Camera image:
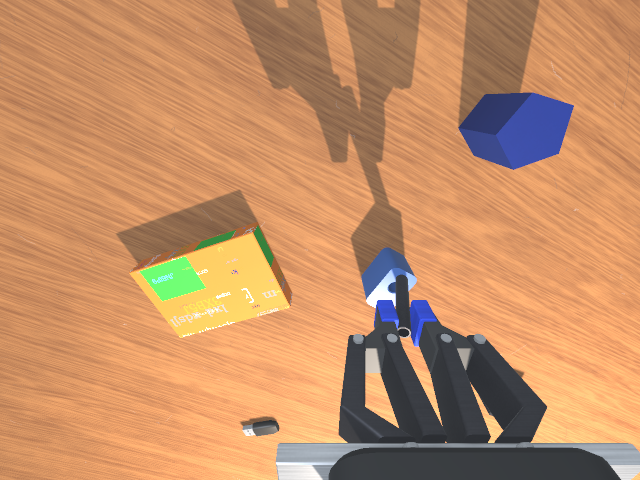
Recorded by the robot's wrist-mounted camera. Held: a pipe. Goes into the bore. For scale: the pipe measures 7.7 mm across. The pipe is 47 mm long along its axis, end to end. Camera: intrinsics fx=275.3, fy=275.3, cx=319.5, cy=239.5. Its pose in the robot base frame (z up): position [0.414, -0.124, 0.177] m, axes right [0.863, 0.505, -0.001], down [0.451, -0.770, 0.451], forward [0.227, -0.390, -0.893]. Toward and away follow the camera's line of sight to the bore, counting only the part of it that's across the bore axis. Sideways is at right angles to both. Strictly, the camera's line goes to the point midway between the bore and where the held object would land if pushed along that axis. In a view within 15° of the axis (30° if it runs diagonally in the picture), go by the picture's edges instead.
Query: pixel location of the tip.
(401, 279)

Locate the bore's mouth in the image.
(394, 287)

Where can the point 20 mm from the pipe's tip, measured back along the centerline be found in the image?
(402, 299)

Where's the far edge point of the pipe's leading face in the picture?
(403, 284)

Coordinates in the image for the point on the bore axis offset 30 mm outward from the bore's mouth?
(407, 319)

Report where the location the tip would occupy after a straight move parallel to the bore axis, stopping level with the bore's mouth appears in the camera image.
(401, 278)

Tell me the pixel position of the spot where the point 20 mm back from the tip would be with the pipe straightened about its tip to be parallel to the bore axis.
(410, 299)

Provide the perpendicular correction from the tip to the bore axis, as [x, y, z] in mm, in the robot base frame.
[0.8, -8.0, 0.0]

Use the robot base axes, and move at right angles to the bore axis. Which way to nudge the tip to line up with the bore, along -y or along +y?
-y

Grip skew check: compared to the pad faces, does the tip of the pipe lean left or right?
Right

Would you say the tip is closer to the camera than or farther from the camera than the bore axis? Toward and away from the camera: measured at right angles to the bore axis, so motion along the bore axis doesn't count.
Closer

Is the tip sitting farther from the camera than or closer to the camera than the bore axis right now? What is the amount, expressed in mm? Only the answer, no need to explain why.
5.1 mm closer

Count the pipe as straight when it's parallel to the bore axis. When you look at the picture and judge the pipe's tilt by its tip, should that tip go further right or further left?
The tip should go further left.

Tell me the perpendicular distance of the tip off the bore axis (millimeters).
8.0
